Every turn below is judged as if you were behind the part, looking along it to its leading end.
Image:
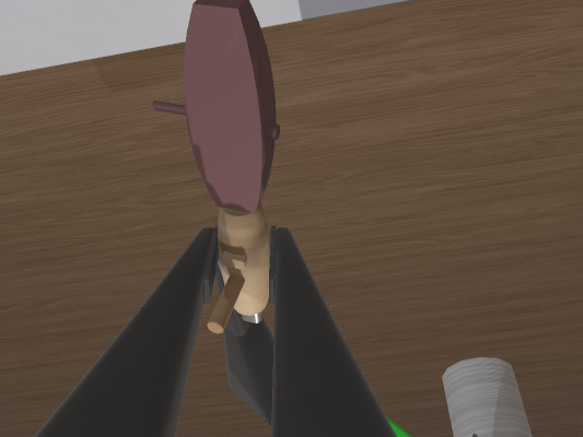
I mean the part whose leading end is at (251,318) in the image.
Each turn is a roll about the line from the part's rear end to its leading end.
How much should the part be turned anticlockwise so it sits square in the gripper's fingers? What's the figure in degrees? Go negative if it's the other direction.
17
